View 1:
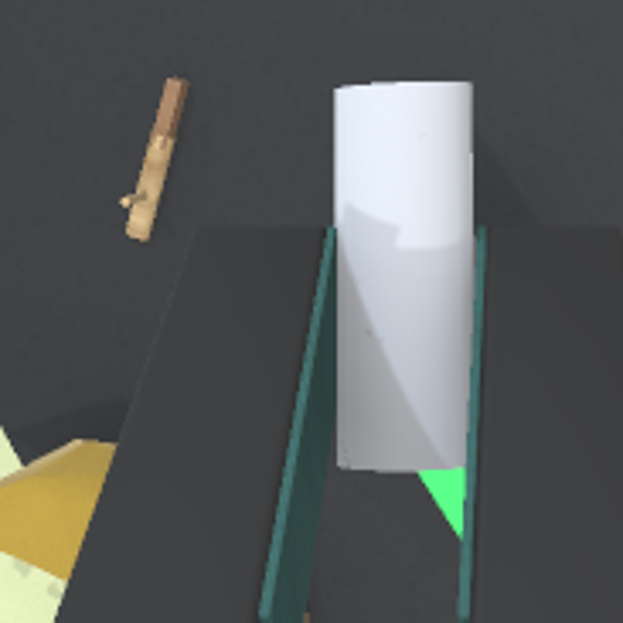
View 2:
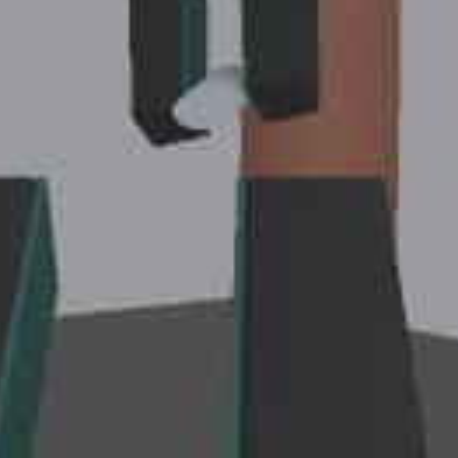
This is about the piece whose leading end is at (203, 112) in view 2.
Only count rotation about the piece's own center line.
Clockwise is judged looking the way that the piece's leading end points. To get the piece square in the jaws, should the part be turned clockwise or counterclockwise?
clockwise

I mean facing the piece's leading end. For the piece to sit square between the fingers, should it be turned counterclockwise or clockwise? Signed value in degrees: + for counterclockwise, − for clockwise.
15

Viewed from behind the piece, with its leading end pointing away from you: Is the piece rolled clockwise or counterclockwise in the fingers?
counterclockwise
